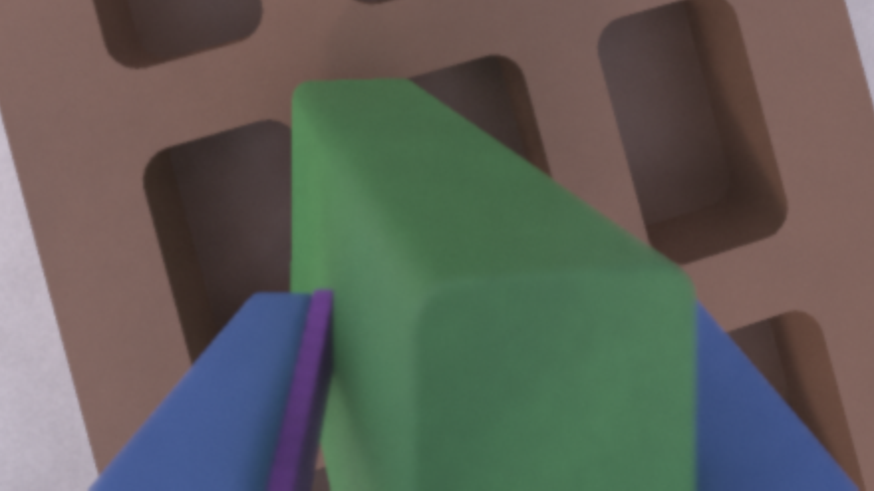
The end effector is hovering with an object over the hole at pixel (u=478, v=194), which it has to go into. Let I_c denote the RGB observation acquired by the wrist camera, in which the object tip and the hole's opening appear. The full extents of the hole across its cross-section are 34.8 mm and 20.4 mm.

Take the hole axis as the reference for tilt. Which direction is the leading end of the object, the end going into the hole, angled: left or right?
left

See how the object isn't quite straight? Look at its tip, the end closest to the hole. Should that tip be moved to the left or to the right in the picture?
Right

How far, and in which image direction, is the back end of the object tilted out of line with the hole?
7° to the right

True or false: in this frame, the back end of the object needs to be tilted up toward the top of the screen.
True

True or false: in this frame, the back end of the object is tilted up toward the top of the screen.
False

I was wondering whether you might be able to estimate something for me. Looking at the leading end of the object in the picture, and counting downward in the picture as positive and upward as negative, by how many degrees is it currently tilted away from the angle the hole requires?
-2°

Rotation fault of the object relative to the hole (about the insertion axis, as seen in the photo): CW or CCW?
CW

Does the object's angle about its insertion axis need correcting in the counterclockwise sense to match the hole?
Yes.

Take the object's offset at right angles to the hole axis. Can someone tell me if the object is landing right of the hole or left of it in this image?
It's landing left of it.

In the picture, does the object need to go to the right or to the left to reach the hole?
It needs to go to the right.
